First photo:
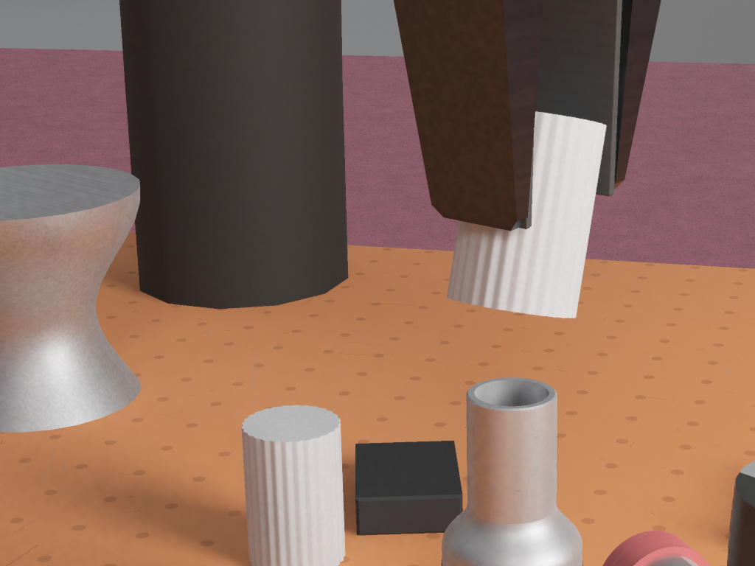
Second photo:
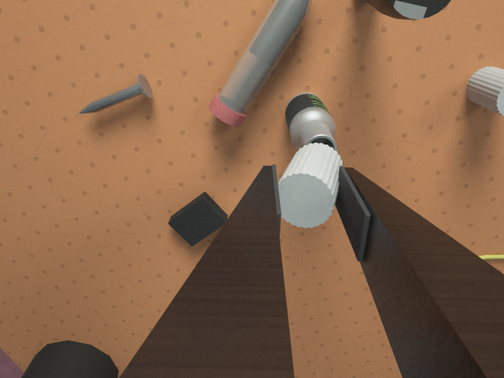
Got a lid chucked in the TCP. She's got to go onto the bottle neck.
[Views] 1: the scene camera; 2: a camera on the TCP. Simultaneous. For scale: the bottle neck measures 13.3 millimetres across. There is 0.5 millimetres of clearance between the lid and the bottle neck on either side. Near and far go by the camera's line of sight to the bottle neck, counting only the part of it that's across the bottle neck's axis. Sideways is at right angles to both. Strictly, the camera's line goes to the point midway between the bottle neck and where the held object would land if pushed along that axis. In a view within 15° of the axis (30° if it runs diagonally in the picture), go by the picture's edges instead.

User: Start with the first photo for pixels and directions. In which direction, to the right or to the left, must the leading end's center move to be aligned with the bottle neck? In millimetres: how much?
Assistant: 0.0 mm

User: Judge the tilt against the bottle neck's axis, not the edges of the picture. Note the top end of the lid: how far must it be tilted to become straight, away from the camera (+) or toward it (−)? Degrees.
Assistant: -14°

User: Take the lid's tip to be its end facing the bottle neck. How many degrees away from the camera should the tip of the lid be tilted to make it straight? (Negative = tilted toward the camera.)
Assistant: 14°

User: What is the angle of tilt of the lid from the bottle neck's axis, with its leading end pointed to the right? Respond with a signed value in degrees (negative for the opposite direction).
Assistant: -9

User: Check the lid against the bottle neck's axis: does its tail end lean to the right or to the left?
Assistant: Right

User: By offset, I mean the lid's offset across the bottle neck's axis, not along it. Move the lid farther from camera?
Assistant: No

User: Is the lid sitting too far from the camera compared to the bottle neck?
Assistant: Yes

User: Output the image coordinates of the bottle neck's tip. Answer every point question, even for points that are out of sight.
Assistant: (511, 392)

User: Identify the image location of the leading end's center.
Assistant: (511, 307)

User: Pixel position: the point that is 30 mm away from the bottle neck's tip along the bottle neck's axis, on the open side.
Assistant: (511, 194)

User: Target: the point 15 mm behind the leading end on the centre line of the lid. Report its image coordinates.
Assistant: (527, 206)

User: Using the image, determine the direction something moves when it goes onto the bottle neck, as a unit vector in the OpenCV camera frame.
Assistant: [0.03, 0.95, 0.30]

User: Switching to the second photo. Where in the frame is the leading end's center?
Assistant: (317, 167)

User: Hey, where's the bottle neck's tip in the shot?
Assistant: (320, 150)

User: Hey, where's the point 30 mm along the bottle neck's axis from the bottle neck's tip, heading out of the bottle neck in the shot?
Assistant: (334, 183)

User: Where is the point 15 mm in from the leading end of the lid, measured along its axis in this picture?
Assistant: (310, 183)

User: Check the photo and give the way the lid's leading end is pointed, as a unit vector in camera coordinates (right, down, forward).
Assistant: [0.30, -0.43, 0.85]

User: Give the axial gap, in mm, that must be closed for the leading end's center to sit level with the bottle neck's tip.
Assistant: 12.1 mm

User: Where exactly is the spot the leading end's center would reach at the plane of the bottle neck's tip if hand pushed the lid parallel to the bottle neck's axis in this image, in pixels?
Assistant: (313, 155)

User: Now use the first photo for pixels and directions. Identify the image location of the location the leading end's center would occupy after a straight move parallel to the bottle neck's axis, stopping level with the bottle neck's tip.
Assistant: (511, 384)

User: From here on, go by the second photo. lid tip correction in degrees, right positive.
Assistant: -15
